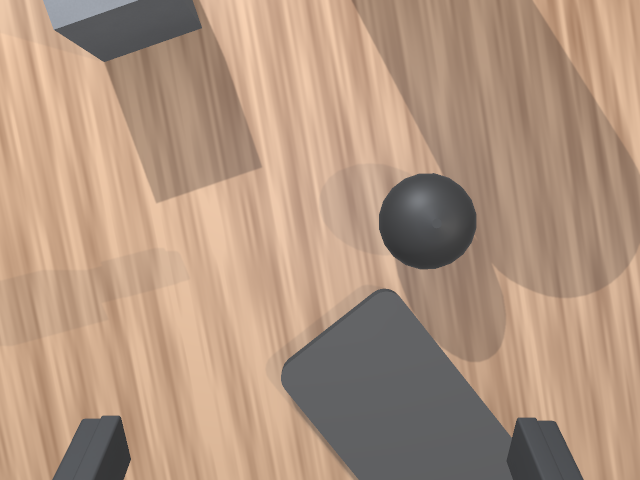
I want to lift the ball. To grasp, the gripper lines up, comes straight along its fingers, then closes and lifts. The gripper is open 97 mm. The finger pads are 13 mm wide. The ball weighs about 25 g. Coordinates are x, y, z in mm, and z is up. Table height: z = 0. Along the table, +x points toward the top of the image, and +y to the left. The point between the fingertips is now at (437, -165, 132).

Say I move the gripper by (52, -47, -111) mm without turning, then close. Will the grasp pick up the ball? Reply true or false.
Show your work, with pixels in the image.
Open fingertips: (315, 219) and (532, 220)
Their height above the table: 21 mm
Way in: clear.
The fingers overlap it by 22 mm from their tips.
Width at the pads: 42 mm
Once gripped, the pads press on it head-on.
Weight: about 25 g
Center of mass: (426, 221)
The pads can hold that.
Answer: true

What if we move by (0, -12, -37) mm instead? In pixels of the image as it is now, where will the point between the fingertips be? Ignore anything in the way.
(355, 388)

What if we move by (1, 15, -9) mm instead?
(261, 419)
